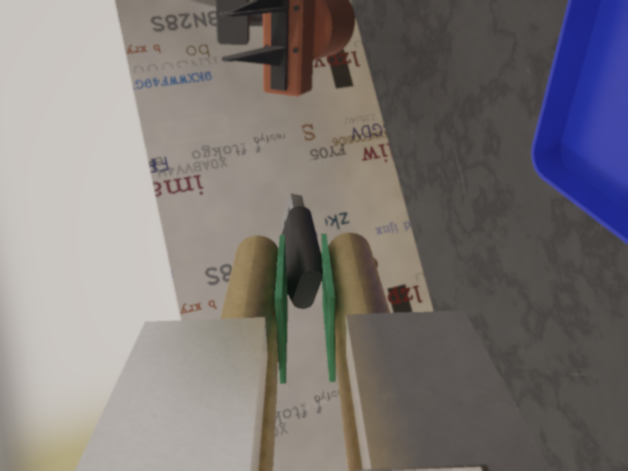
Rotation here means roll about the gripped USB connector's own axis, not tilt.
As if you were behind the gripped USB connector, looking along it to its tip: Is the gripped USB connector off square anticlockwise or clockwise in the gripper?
clockwise
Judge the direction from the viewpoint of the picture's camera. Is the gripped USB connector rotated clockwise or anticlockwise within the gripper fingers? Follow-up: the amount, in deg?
18° clockwise
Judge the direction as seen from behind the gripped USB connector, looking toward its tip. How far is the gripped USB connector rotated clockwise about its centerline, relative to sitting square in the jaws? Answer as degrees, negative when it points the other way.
+18
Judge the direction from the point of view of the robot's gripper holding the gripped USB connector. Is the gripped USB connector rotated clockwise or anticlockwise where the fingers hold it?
clockwise
